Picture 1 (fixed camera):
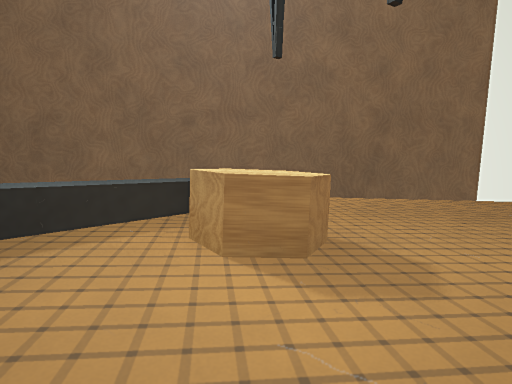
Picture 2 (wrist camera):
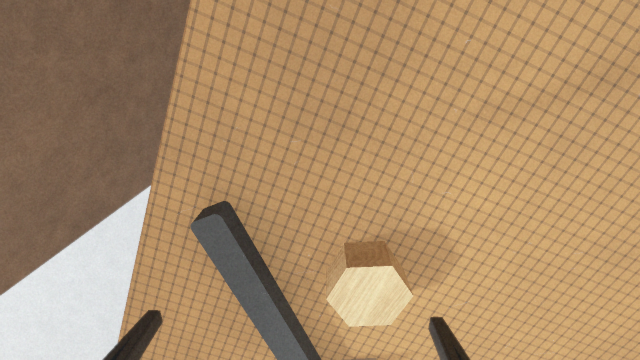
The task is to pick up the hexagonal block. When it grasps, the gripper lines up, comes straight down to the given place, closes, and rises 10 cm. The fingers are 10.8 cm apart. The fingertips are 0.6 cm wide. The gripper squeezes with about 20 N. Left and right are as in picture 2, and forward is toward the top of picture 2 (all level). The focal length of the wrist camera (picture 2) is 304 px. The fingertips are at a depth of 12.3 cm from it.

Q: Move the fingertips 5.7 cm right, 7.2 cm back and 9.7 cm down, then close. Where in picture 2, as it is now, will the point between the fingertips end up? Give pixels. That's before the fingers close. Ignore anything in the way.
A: [381, 291]

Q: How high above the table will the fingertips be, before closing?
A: 2.5 cm

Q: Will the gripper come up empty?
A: No

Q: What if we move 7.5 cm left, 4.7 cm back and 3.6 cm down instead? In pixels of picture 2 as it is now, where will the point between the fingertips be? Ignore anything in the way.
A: [173, 328]

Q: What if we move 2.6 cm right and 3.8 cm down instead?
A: [351, 261]
